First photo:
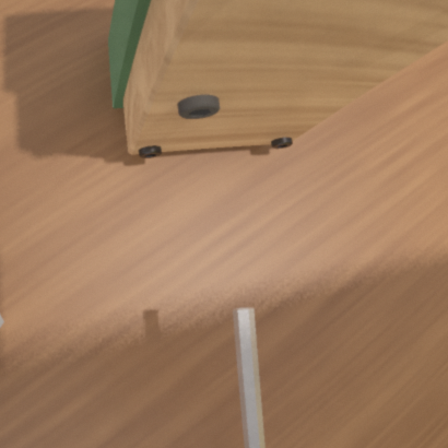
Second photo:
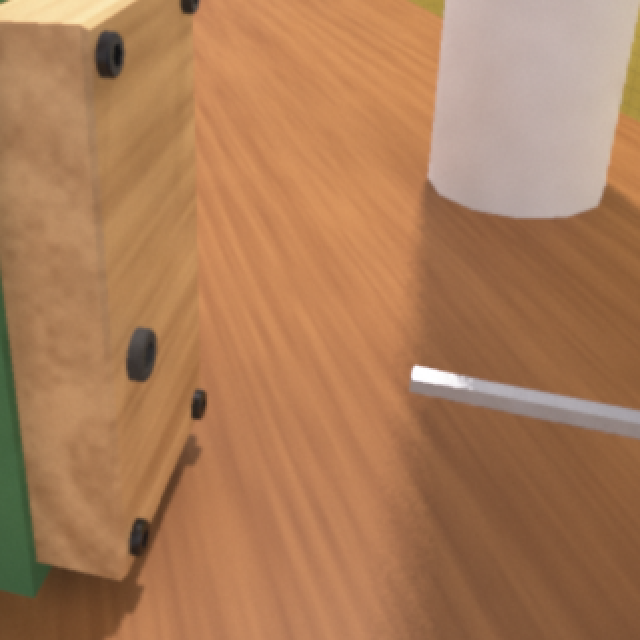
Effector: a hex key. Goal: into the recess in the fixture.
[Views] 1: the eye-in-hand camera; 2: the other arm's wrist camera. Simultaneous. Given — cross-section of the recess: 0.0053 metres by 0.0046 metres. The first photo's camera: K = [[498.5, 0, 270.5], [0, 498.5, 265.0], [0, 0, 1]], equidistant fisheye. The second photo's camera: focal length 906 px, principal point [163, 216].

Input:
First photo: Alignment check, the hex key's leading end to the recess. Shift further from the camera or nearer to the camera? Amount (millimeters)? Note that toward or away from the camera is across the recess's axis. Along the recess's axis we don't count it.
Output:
nearer, 0.1 mm
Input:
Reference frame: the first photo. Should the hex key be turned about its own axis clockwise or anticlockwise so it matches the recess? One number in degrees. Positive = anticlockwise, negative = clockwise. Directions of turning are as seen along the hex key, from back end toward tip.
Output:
-19.3
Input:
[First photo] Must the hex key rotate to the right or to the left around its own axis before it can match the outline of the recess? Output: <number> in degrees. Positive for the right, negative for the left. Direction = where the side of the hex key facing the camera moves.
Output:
+19.3
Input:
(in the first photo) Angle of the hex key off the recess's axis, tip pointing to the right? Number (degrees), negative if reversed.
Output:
+4.4
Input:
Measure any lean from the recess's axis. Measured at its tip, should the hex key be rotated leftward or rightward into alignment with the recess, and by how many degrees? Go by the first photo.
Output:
Leftward, 4.4°
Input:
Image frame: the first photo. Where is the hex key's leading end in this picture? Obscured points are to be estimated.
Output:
[243, 308]
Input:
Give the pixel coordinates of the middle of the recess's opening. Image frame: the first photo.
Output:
[199, 113]
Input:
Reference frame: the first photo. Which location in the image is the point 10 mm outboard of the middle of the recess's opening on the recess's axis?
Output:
[205, 157]
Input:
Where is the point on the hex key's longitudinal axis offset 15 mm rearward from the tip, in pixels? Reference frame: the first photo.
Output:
[248, 378]
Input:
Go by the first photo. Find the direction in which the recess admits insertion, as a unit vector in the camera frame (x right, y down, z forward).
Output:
[-0.15, -0.99, 0.00]
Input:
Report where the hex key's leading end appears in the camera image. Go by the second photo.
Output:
[411, 379]
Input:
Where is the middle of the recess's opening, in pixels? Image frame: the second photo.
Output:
[149, 355]
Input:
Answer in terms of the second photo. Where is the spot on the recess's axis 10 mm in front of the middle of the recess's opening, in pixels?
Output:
[206, 364]
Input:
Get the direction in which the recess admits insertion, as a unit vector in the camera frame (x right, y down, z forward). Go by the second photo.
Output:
[-0.95, -0.10, 0.29]
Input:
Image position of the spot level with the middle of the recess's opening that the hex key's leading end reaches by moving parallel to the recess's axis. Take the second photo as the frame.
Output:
[154, 341]
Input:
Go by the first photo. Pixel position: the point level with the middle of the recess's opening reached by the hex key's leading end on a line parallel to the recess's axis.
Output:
[214, 111]
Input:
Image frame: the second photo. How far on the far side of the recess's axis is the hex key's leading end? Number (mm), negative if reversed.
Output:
+2.1
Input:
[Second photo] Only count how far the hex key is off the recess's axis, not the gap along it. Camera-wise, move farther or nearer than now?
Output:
Nearer
